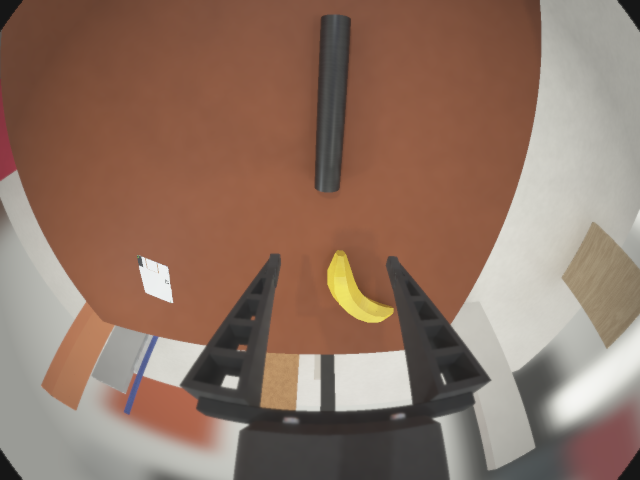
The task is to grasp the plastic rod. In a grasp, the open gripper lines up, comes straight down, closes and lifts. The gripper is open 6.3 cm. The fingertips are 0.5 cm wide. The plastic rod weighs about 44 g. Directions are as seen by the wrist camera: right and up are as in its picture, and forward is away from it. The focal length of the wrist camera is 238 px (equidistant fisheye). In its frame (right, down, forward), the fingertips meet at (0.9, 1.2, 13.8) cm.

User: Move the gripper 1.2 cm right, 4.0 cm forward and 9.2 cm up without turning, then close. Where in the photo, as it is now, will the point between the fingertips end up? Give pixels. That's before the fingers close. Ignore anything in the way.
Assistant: (346, 140)

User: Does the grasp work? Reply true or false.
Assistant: true
